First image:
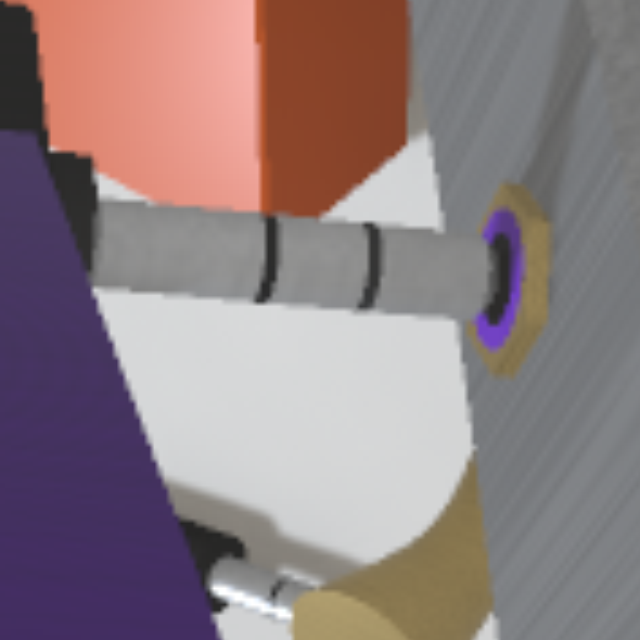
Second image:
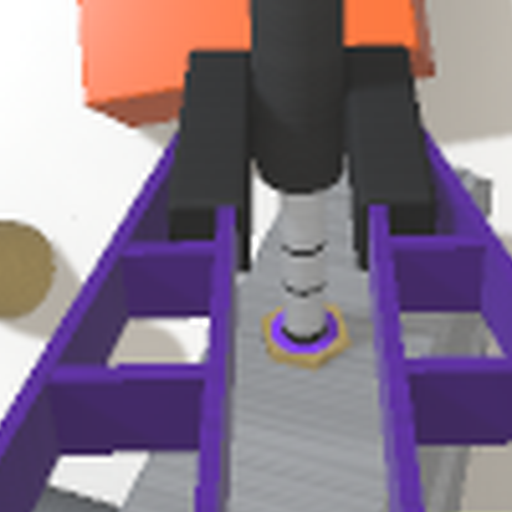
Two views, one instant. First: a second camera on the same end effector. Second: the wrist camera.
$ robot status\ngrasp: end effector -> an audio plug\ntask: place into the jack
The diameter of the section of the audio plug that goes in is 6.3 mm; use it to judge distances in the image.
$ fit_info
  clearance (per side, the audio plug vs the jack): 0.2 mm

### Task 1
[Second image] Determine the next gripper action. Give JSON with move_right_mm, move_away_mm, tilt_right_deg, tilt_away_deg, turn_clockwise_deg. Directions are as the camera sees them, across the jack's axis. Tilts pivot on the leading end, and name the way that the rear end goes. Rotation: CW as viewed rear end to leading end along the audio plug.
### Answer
{"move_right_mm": 0.0, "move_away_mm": 0.0, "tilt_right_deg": 0, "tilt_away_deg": 0, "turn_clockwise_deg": 0}
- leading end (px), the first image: (486, 278)
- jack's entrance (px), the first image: (497, 278)
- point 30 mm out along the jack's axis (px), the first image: (92, 242)
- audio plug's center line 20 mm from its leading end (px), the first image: (220, 254)
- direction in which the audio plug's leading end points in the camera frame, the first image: [0.99, 0.10, 0.08]
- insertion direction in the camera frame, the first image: [0.99, 0.10, 0.08]
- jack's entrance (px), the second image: (304, 328)
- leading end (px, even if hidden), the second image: (304, 324)
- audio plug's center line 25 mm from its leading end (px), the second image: (301, 195)
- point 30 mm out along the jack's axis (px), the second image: (301, 172)
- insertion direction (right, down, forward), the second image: [0.02, 0.85, 0.52]
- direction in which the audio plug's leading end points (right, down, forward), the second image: [0.02, 0.85, 0.52]
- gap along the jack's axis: 1 mm
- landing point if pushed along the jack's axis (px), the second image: (304, 328)
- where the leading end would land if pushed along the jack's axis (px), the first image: (497, 278)
